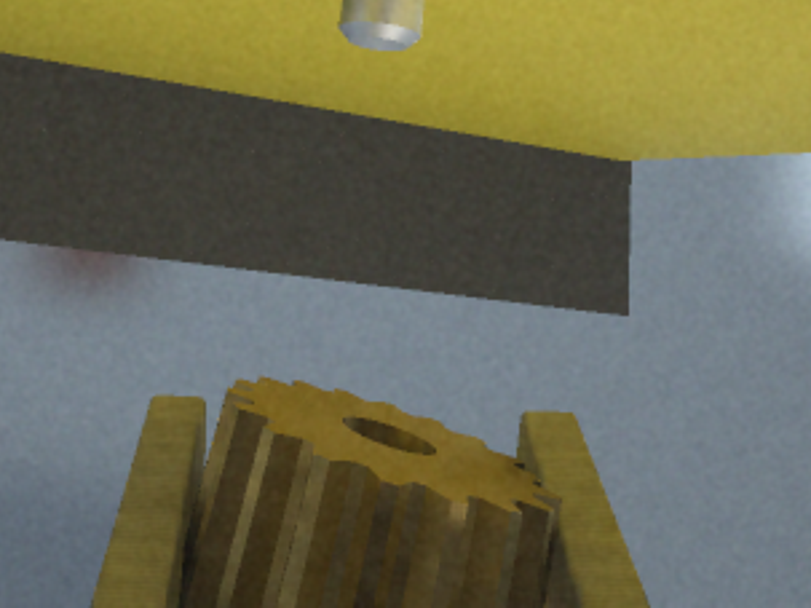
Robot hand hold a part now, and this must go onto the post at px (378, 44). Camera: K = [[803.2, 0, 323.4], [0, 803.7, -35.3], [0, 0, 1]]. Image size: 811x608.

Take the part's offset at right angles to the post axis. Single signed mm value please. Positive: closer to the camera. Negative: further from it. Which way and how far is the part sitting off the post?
-13.7

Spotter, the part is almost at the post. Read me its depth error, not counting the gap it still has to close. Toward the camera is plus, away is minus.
-13.7 mm

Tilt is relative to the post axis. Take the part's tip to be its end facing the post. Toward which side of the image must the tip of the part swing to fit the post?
Left

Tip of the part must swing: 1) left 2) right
1

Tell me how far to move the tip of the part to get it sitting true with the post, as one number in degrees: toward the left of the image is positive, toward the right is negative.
8°

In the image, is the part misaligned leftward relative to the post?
No
